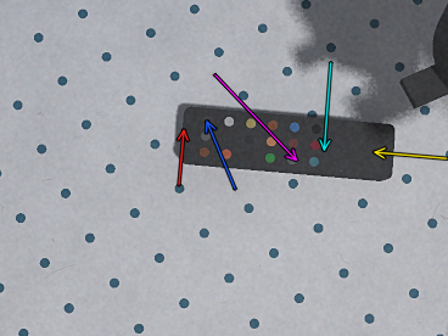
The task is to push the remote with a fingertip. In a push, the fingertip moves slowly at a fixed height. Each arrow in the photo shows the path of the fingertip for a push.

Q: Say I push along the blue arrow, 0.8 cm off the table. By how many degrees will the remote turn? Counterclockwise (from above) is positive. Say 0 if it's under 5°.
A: -25

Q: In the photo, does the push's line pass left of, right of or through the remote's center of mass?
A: Left of it

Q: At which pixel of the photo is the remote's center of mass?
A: (286, 144)

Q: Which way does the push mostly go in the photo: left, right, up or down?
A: up

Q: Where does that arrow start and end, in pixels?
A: From (235, 188) to (207, 121)
